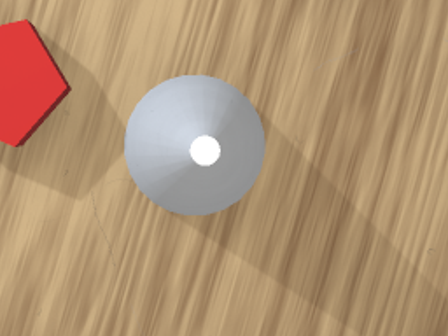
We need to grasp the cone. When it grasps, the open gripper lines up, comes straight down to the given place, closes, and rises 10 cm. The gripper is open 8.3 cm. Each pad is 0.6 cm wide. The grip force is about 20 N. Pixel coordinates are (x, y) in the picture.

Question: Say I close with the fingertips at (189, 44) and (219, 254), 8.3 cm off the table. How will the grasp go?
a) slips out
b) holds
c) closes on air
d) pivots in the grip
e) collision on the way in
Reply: b
